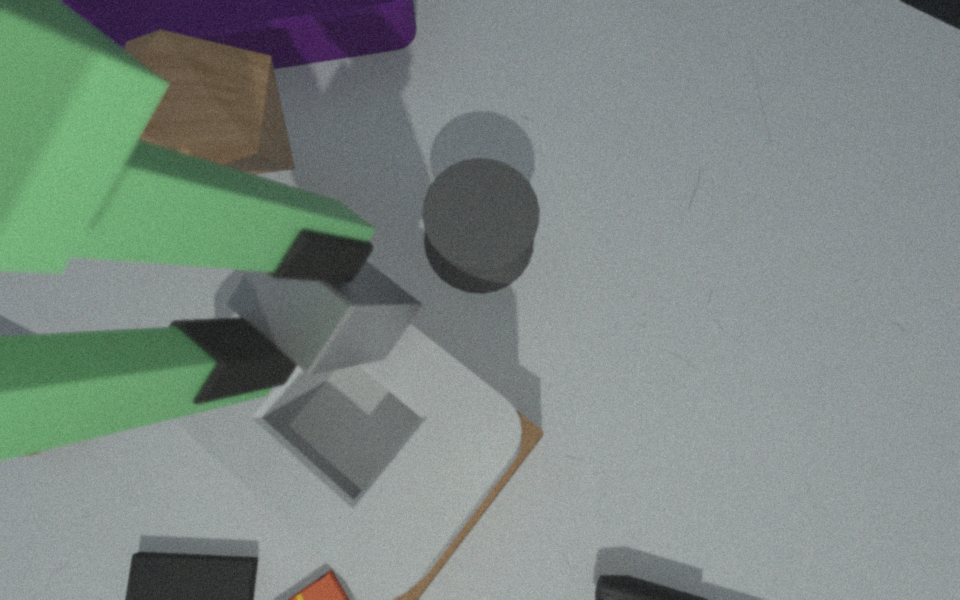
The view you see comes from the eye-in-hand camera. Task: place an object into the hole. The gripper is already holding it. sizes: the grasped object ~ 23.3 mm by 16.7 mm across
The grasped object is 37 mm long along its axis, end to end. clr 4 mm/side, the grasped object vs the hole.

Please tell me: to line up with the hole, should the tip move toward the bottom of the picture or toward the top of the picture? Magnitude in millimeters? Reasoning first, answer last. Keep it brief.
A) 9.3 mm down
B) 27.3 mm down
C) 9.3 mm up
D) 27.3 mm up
Tip at (369, 303), hole at (339, 416)
Gap along the axis ≈ 3.9 mm
Pushed straight in, it lands at (373, 308)
Its miss has a component of 108.4 px toward the top of the picture
Scale that way ≈ 3.97 px/mm
Offset = 108.4 / 3.97 = 27.3 mm
Answer: B
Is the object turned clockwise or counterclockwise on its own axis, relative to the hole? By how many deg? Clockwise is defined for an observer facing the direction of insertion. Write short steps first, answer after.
Across its tip, its midline runs from (353, 328) to (386, 278)
Matched to the hole, that would run from (353, 328) to (386, 278)
So it's rolled about 0°
Answer: 0°
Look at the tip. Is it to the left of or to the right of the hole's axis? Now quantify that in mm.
7.1 mm right
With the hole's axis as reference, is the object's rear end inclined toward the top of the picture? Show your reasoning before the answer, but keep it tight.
Tip at (369, 303)
30 mm back along its center line: (306, 304)
If it were straight, that would be at (336, 262)
The difference has a component of 38.9 px toward the bottom of the picture
At about 4.66 px/mm, that's 38.9 / 4.66 = 8.3 mm
Its rear end leans asin(8.3 / 30) = 16° that way, so its tip points toward the top of the picture
Answer: no
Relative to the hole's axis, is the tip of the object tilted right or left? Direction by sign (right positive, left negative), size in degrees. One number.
12
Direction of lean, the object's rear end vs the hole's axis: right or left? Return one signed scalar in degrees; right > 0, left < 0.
-12
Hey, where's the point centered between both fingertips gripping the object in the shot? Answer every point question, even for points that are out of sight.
(306, 299)
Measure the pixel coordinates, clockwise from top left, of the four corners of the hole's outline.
(326, 339), (420, 417), (352, 500), (259, 416)
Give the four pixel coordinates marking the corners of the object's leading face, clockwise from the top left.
(353, 253), (420, 304), (386, 355), (321, 303)
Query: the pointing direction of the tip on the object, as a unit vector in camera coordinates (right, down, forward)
[0.27, 0.00, 0.96]
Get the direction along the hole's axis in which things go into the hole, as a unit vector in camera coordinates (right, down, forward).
[0.07, 0.29, 0.96]
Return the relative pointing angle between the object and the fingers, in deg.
0
